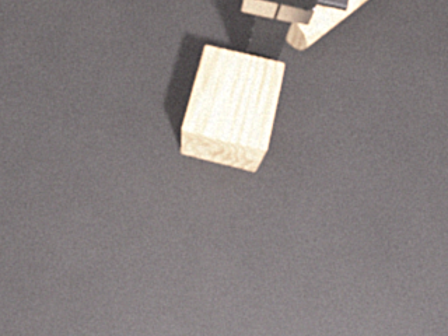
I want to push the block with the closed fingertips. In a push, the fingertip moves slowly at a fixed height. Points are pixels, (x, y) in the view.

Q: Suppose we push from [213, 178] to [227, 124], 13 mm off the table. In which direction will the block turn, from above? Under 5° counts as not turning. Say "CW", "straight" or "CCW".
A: straight
